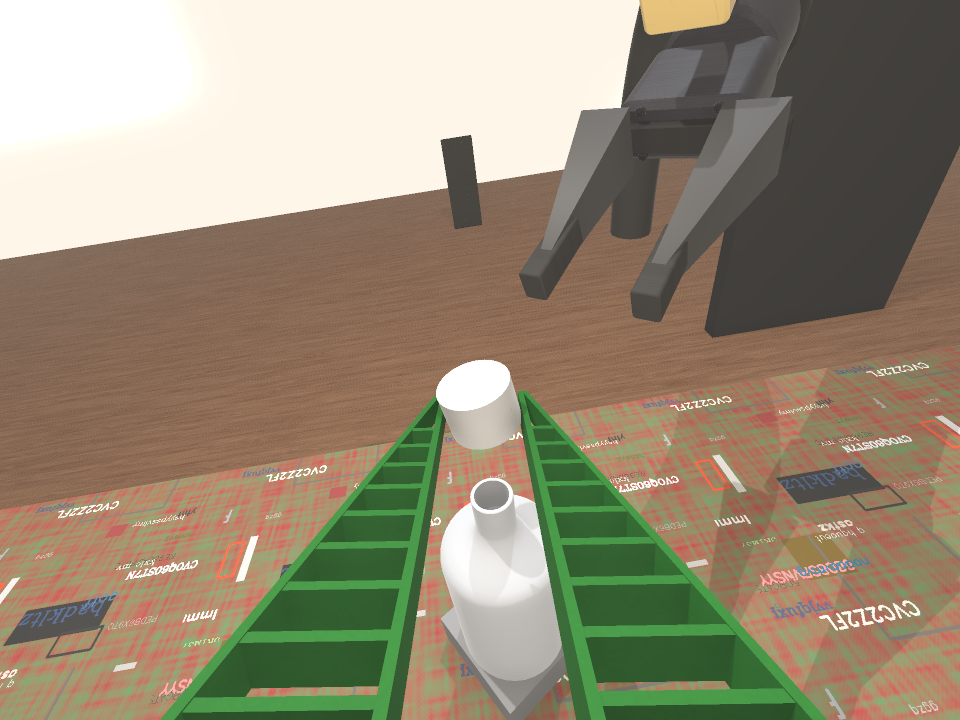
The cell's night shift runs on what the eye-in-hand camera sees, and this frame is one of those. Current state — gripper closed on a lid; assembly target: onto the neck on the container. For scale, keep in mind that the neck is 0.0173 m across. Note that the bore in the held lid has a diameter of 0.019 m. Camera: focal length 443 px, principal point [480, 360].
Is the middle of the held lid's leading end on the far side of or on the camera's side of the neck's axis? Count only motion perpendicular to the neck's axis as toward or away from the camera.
Camera's side
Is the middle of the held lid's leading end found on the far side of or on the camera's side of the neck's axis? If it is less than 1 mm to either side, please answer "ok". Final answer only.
Camera's side
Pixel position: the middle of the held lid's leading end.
[486, 422]
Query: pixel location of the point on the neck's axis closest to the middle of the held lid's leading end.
[477, 413]
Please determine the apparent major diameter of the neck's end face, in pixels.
43 px
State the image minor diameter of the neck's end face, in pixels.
36 px
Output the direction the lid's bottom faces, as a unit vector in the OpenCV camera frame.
[0.26, 0.78, 0.56]
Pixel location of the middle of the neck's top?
[491, 494]
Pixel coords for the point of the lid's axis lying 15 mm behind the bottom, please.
[474, 388]
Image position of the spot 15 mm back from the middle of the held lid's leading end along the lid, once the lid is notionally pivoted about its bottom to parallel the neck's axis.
[481, 387]
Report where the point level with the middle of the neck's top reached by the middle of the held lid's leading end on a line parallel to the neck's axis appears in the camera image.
[499, 504]
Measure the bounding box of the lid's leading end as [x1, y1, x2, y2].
[452, 398, 521, 450]
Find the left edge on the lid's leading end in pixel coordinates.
[452, 432]
